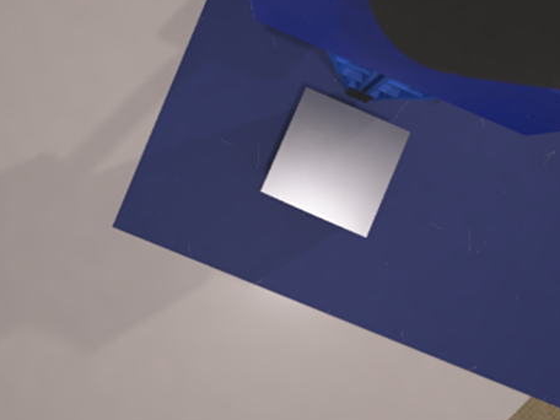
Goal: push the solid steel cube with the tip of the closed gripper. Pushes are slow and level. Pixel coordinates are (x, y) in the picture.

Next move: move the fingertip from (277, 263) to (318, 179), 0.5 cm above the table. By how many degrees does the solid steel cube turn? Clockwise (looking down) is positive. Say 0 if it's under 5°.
0
